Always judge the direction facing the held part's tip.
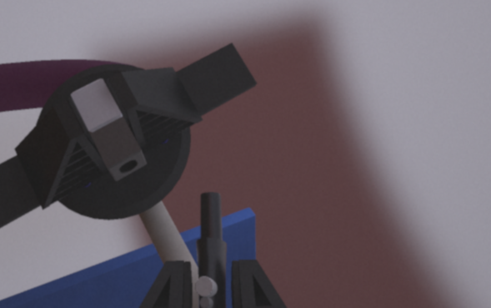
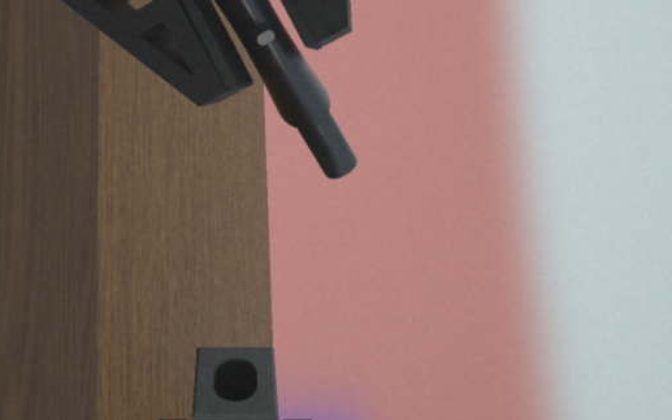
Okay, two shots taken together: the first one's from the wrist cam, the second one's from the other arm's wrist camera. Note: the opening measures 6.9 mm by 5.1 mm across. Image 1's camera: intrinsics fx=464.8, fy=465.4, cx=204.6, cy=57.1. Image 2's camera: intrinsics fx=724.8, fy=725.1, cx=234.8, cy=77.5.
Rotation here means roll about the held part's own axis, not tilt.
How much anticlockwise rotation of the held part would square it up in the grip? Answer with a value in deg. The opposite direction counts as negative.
+8
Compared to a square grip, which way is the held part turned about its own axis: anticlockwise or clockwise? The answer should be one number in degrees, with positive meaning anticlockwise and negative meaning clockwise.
-8
